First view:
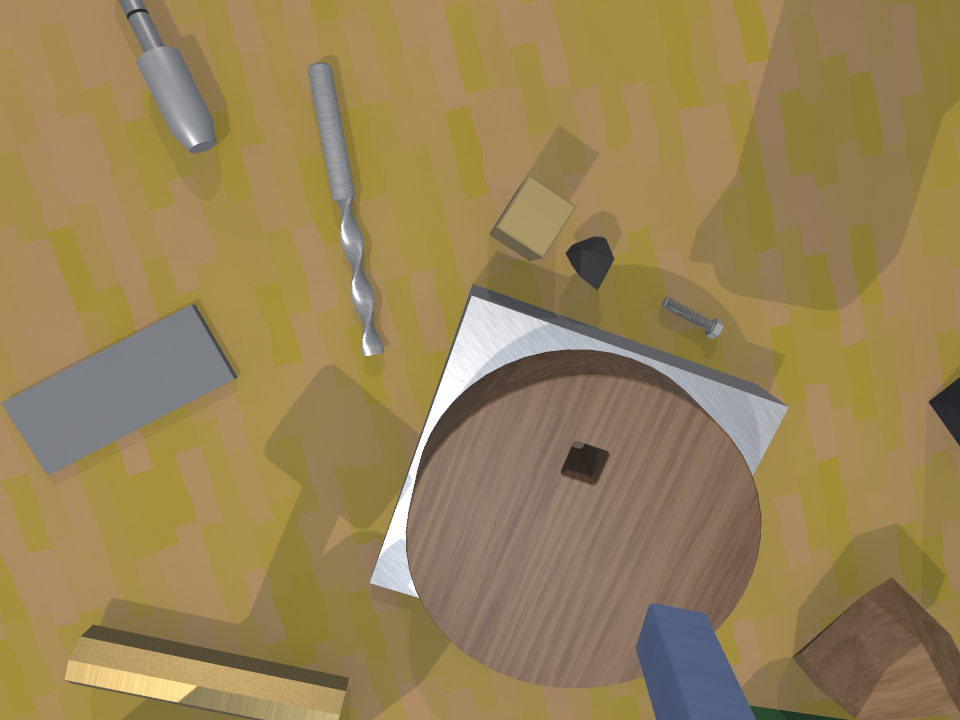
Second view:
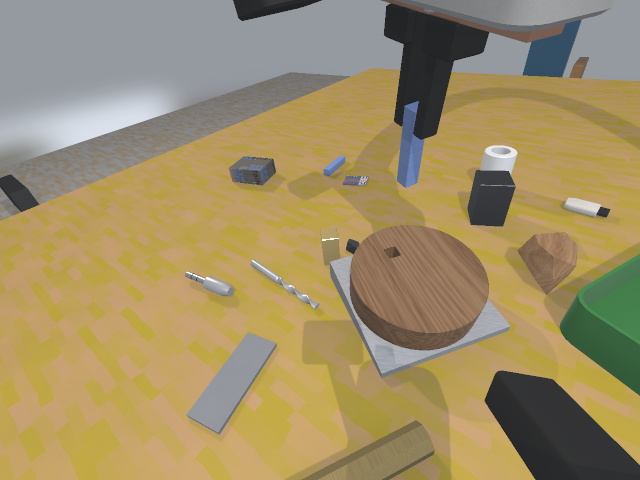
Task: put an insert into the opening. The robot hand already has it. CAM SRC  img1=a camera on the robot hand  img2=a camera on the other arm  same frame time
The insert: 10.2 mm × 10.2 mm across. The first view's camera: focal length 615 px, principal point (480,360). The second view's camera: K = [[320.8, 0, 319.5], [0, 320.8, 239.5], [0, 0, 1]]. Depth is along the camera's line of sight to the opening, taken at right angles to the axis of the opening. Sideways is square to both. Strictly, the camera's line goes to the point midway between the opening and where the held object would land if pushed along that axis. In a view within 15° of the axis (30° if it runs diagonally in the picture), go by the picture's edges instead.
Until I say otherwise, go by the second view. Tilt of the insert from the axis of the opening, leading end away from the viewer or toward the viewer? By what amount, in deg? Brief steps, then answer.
If it were straight, the insert would be seen about 54° from end-on
It's seen about 53° from end-on
Its back end leans 54 - 53 = 1° toward the viewer, so its leading end points away from the viewer
Final answer: away, 1 degree
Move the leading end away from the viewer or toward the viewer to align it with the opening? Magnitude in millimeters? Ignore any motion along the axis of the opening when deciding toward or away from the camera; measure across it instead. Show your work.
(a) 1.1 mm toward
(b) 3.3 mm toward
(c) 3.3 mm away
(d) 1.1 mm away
The second view: leading end at (406,181), opening at (392,252)
The first view: leading end at (671,633), opening at (585,463)
Let g be the gap along the axis, d the offset away from the second view's camera, and s the offset to the right in the second view
s ≈ 1.3 mm
In the second view it looks 48.4 mm out along the axis: 0.67 g + 0.74 d = 48.4
In the first view it looks 3.5 mm across the axis (right is positive): 0.97 d + 0.24 s = 3.5
Solving: g = 68.6 mm, d = 3.3 mm
Final answer: b
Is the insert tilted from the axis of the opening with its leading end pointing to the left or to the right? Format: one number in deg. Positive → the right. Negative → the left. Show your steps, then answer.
Leading end at (406,181)
50 mm back along its center line: (416,109)
If it were straight, that would be at (420,108)
The difference has a component of 3.6 px to the left
At about 1.85 px/mm, that's 3.6 / 1.85 = 1.9 mm
Its back end leans asin(1.9 / 50) = 2° that way, so its leading end points to the right
Final answer: 2
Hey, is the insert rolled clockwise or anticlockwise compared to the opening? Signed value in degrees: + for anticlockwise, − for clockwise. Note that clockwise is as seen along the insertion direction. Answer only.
9
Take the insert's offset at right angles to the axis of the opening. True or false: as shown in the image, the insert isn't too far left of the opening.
True
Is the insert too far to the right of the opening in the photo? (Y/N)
Y
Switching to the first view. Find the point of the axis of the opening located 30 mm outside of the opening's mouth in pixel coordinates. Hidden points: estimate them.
(606,519)
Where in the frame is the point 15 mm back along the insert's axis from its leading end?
(697,702)
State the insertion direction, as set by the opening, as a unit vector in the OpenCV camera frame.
[0.00, -0.28, 0.96]
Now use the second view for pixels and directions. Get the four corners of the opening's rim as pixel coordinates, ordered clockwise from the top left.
(383,249), (395,245), (401,255), (389,258)
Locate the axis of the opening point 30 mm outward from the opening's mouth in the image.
(396,225)
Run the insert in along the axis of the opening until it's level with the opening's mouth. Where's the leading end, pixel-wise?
(394,249)
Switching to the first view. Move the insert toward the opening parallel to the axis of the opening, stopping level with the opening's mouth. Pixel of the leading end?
(597,460)
